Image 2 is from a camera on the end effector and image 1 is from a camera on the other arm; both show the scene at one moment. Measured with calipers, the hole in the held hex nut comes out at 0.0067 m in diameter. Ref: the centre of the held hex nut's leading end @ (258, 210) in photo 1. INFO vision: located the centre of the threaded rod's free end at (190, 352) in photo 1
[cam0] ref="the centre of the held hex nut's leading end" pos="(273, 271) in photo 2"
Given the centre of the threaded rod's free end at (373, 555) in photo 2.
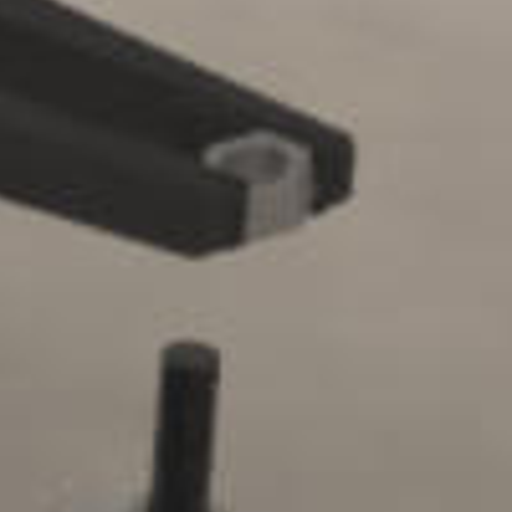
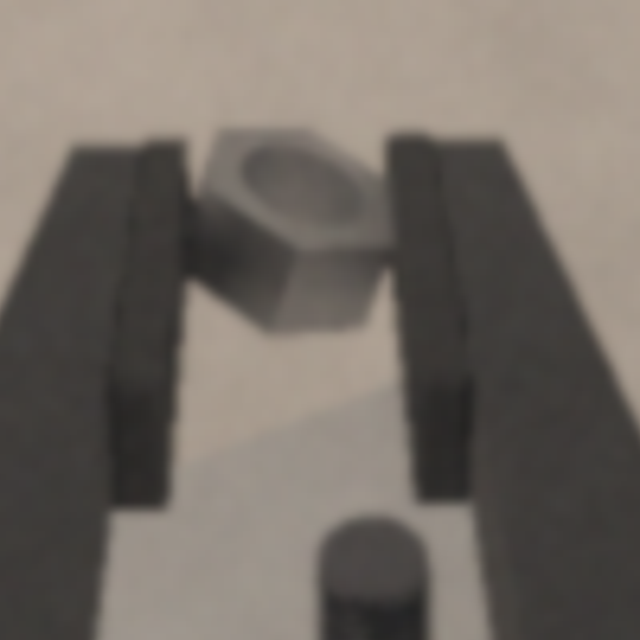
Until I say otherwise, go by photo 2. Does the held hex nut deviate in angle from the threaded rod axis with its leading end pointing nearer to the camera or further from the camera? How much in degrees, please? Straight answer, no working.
nearer, 1°
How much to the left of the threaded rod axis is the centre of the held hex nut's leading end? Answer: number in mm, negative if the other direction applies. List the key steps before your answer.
Leading end at (273, 271), threaded rod at (373, 555)
Gap along the axis ≈ 14.3 mm
Pushed straight on, it lands at (276, 515)
Its miss has a component of 96.4 px to the left
Scale that way ≈ 19.33 px/mm
Offset = 96.4 / 19.33 = 5.0 mm
Answer: 5.0
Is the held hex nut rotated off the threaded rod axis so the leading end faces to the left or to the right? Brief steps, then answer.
Leading end at (273, 271)
10 mm back along its center line: (333, 98)
If it were straight, that would be at (270, 91)
The difference has a component of 62.7 px to the right
At about 20.09 px/mm, that's 62.7 / 20.09 = 3.1 mm
Its back end leans asin(3.1 / 10) = 18° that way, so its leading end points to the left
Answer: left
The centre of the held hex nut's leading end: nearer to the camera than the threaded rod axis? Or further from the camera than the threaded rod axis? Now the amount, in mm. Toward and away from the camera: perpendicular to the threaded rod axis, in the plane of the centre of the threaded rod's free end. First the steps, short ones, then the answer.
Photo 2: leading end at (273, 271), threaded rod at (373, 555)
Photo 1: leading end at (258, 210), threaded rod at (190, 352)
Let g be the gap along the axis, d the offset away from photo 2's camera, and s the offset to the right in photo 2
s ≈ -5.0 mm
In photo 2 it looks 12.3 mm out along the axis: 0.74 g + 0.67 d + 0.02 s = 12.3
In photo 1 it looks 13.8 mm out along the axis: 0.9 g - 0.28 d - 0.33 s = 13.8
Solving: g = 14.3 mm, d = 2.7 mm
Answer: further, 2.7 mm
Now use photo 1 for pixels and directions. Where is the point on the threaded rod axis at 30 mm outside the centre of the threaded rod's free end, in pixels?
(214, 53)
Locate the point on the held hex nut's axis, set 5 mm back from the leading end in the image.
(252, 167)
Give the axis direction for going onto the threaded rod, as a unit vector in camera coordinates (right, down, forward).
[-0.07, 0.91, 0.42]
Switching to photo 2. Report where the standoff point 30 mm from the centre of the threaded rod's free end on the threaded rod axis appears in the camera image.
(372, 8)
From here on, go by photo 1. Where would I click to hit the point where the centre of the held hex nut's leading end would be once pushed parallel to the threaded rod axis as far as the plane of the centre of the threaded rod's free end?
(246, 347)
